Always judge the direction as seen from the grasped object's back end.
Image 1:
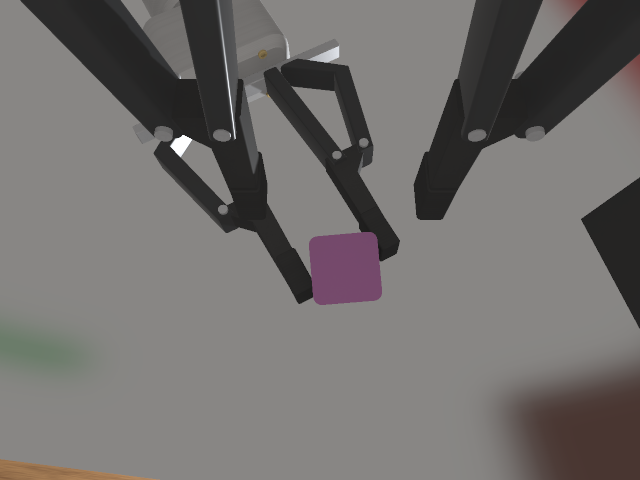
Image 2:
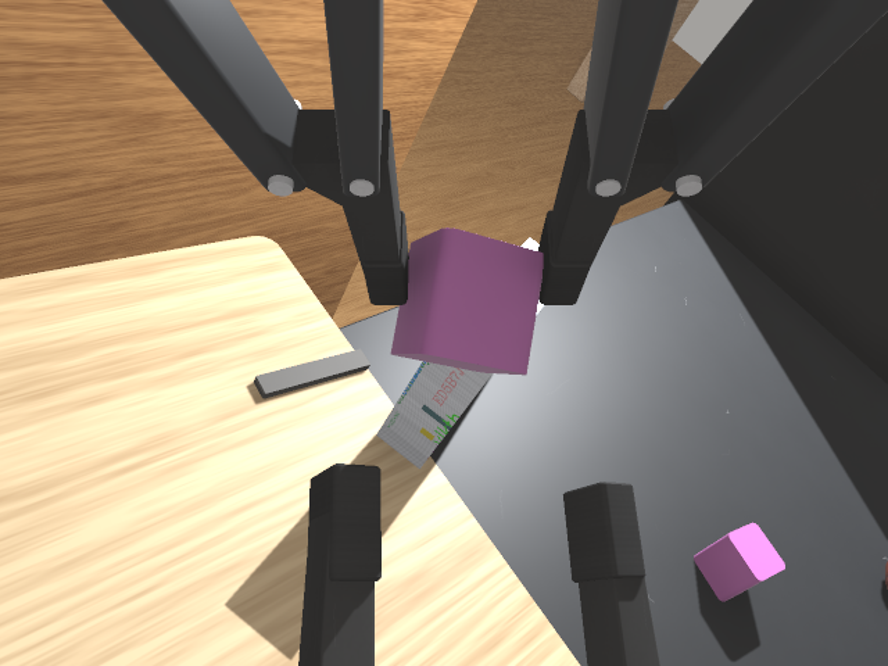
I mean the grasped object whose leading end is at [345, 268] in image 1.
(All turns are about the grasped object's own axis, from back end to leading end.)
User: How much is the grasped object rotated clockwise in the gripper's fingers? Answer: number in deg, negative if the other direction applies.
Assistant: -22
